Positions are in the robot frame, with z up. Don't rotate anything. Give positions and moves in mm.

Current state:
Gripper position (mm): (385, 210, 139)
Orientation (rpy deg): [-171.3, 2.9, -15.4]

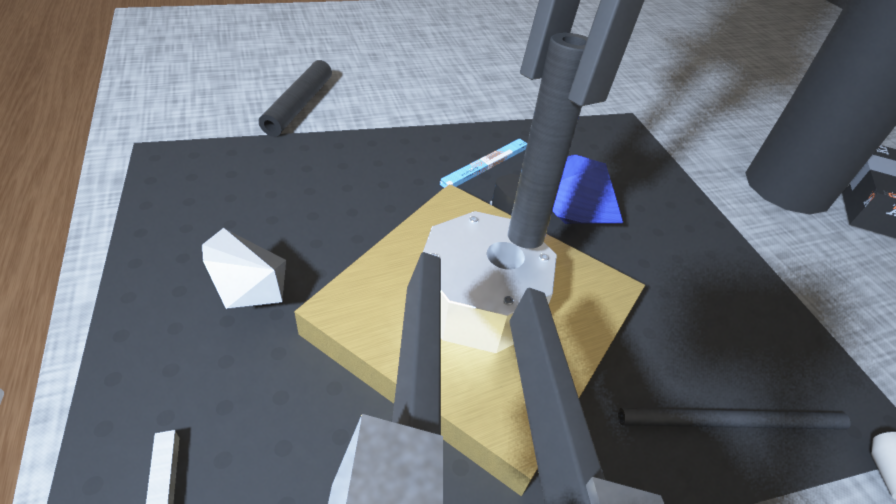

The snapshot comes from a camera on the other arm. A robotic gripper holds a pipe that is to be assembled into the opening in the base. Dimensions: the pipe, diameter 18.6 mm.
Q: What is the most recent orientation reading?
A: [-171.3, 2.9, -15.4]
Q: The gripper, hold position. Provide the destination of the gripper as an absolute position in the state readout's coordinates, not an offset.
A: (385, 210, 139)
